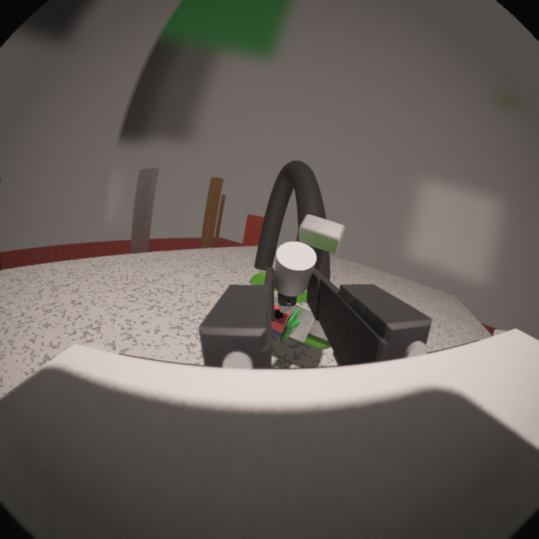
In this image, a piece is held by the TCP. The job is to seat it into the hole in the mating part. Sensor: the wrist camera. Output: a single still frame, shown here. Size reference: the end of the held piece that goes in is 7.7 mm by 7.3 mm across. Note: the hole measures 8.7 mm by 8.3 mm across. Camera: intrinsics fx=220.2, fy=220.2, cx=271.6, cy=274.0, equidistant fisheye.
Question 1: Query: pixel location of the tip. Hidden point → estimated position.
(284, 309)

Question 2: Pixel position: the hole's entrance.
(278, 314)

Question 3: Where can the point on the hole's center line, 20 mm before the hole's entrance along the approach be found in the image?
(279, 300)

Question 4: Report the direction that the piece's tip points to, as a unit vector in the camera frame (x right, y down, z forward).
[-0.06, 0.61, 0.79]

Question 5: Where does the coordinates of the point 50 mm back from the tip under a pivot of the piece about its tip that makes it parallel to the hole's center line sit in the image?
(289, 260)

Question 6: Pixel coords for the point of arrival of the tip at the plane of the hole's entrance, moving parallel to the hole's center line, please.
(283, 317)

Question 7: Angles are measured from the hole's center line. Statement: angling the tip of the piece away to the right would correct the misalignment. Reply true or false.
true

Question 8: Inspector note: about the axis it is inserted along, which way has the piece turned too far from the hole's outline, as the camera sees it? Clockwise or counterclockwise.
counterclockwise

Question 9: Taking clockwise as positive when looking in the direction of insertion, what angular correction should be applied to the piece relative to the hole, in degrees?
26°

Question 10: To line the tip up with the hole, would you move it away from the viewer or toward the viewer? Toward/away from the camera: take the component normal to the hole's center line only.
Away

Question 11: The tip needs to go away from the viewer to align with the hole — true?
Yes

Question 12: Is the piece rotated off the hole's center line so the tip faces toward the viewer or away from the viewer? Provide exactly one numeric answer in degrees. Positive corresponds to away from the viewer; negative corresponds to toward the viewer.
1

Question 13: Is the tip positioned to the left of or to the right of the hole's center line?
Right

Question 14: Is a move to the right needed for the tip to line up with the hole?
No
